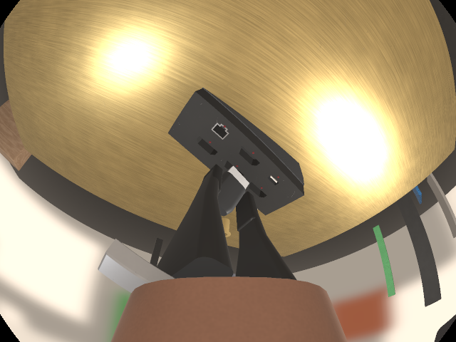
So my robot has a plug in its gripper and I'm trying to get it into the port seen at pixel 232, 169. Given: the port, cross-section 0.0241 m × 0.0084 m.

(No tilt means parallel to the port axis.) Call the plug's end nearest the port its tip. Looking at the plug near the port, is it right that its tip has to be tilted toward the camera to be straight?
No
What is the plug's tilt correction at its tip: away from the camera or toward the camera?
The tip needs 5° away from the camera.
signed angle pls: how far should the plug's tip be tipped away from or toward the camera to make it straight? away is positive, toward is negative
+5°
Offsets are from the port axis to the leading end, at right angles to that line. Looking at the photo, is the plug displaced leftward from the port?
No
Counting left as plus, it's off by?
-8.4 mm
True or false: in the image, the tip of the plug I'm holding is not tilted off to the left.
True
